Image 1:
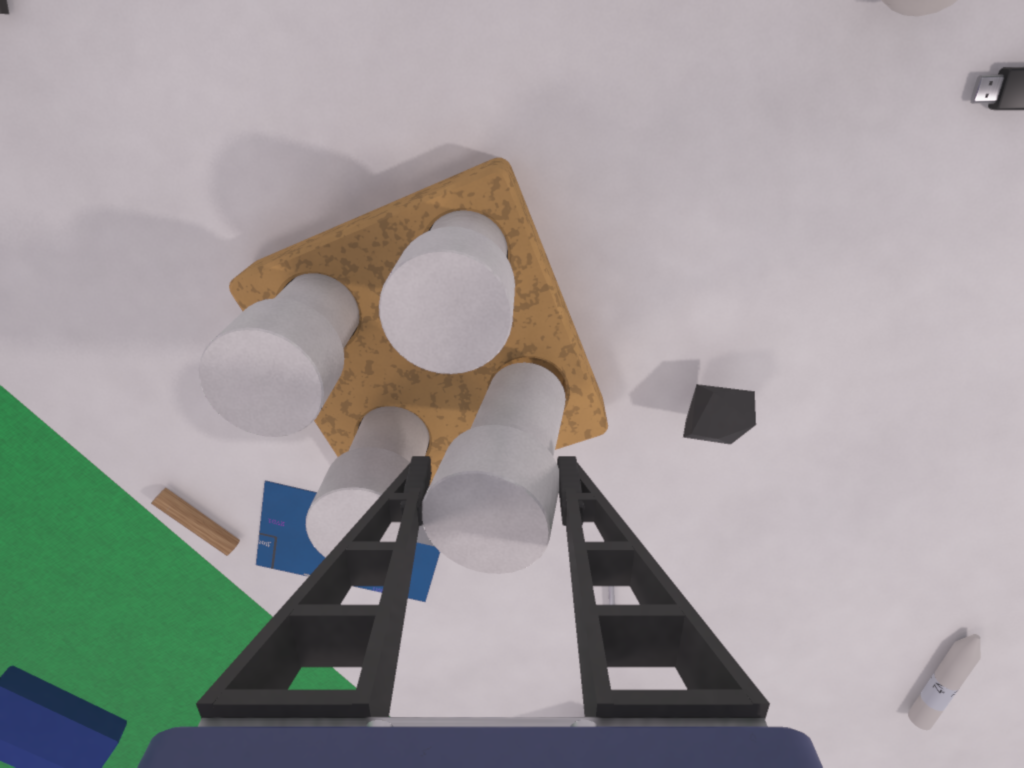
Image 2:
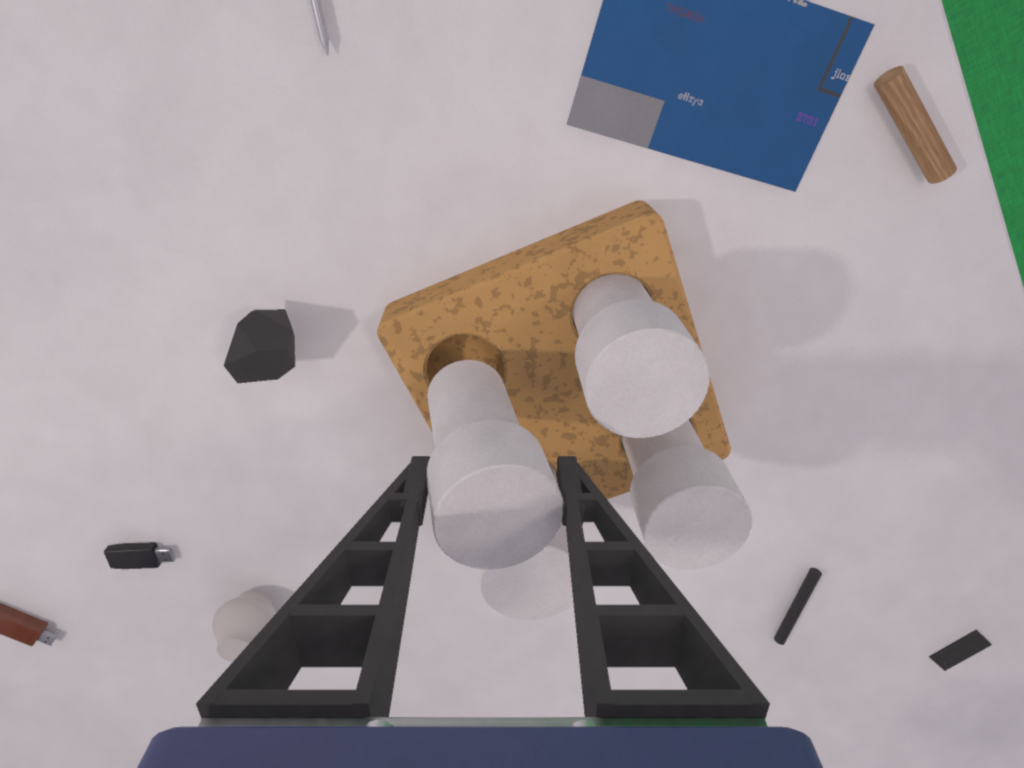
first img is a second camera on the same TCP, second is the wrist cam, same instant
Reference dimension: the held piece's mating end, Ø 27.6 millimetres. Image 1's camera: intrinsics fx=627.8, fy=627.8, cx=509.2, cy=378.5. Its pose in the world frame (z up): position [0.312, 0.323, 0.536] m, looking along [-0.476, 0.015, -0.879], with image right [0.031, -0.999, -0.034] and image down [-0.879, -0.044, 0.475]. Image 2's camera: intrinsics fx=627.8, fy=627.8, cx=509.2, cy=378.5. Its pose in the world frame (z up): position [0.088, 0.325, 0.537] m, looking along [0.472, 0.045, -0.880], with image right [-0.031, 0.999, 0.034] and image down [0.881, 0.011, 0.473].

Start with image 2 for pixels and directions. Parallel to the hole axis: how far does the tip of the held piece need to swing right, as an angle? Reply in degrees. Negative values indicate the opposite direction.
8.8

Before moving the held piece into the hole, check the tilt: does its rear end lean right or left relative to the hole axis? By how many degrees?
8.8° right

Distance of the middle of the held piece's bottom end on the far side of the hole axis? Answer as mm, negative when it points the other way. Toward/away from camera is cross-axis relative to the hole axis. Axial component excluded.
4

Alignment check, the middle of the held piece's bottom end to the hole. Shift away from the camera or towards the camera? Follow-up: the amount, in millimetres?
4 mm towards

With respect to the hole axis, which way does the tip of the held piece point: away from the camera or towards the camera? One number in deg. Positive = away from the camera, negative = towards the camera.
1.1

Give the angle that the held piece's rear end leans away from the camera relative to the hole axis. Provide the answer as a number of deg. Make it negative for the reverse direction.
-1.1
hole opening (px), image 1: (528, 392)
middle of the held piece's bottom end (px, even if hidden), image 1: (527, 394)
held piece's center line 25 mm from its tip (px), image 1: (515, 432)
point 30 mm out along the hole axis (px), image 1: (527, 437)
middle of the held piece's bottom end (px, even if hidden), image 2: (465, 392)
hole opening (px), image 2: (465, 371)
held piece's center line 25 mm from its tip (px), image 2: (475, 429)
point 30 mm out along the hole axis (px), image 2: (462, 414)
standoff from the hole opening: 8 mm
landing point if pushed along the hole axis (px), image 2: (466, 381)
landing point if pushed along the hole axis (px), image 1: (527, 383)
